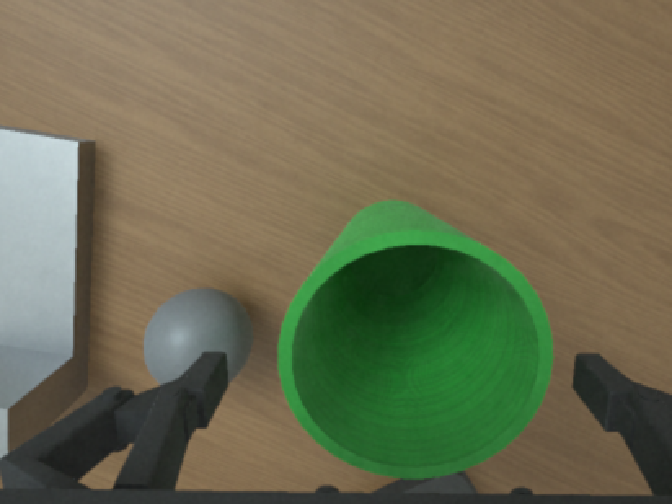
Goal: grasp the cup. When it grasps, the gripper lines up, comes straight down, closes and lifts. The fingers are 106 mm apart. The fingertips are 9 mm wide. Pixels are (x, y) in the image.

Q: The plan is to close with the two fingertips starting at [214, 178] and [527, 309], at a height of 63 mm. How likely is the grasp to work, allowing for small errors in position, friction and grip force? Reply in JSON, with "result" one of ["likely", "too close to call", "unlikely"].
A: {"result": "too close to call"}
